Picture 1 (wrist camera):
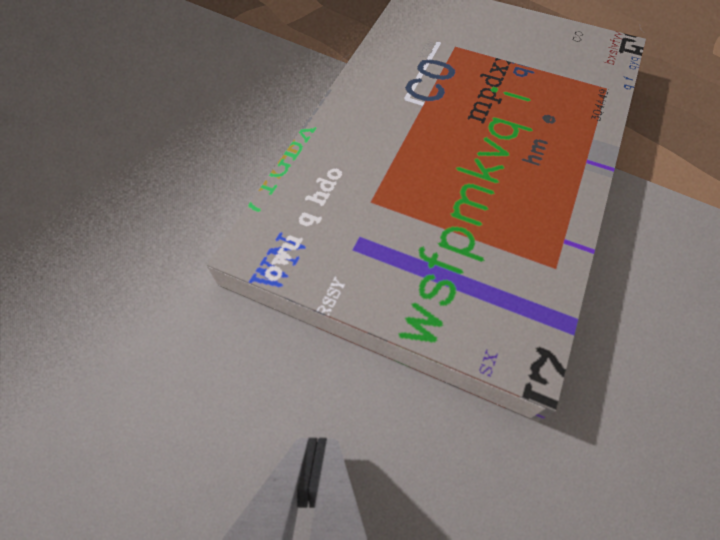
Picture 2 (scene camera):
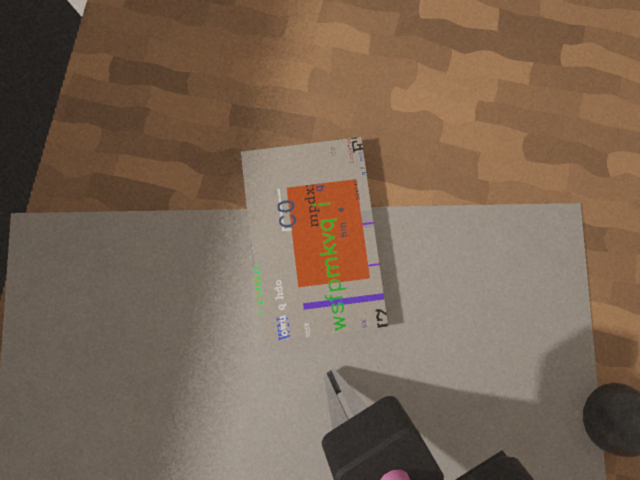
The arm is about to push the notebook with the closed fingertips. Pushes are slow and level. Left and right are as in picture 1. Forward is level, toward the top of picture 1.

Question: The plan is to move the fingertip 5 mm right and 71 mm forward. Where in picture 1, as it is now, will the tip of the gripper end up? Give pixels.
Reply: (343, 196)

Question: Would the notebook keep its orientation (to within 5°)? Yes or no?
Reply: No

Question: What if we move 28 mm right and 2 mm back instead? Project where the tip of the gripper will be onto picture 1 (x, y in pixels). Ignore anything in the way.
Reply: (439, 455)
